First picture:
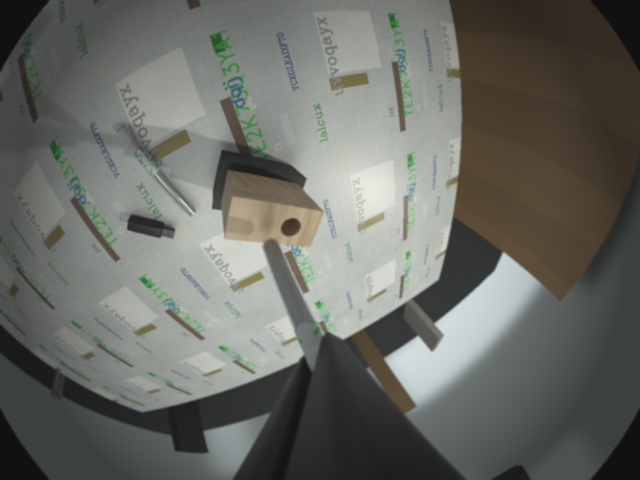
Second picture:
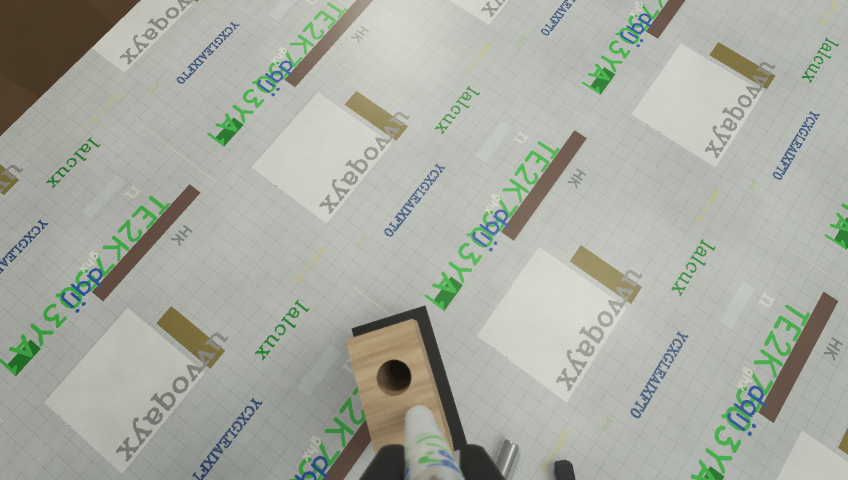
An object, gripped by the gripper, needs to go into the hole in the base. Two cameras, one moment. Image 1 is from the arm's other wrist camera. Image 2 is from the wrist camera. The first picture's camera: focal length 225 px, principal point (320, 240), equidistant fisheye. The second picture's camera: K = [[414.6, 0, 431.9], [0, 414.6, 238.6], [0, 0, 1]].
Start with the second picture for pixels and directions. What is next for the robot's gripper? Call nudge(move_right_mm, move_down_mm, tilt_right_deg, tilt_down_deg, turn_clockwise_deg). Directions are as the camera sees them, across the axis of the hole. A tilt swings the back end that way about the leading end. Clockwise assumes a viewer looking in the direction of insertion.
nudge(-9.0, -11.5, -4, 4, 0)
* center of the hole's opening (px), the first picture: (290, 227)
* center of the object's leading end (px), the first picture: (269, 243)
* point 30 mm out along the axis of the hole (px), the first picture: (311, 260)
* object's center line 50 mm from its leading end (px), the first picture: (306, 329)
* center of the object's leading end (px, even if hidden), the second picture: (419, 420)
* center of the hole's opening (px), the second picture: (393, 377)
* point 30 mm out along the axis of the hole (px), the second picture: (383, 390)
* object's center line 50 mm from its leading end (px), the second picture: (428, 459)
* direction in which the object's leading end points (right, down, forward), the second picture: [-0.07, 0.27, 0.96]
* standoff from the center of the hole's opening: 10.5 mm
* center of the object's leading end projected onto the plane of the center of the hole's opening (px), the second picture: (420, 413)
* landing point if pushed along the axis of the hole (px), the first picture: (265, 232)

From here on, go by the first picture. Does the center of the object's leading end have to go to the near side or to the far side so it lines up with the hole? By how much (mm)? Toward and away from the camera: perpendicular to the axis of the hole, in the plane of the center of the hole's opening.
far side, 4.5 mm
